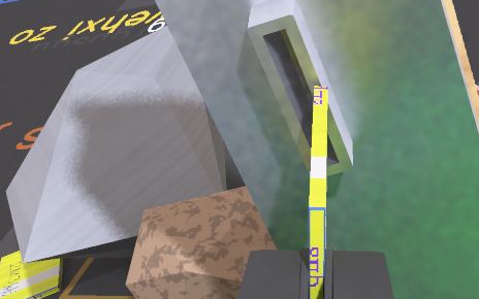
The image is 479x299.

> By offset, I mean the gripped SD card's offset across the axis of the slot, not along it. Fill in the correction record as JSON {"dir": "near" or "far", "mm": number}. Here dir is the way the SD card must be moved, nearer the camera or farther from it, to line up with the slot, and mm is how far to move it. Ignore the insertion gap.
{"dir": "near", "mm": 8.3}
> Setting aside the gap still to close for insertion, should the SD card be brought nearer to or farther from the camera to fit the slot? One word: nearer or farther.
nearer
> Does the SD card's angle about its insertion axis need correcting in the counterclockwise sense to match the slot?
Yes.
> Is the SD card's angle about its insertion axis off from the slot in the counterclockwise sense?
No.
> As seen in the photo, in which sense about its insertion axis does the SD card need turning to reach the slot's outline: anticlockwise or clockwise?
anticlockwise
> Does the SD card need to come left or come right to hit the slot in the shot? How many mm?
Left, 3.1 mm
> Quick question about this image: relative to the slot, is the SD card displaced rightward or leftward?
It's displaced rightward.
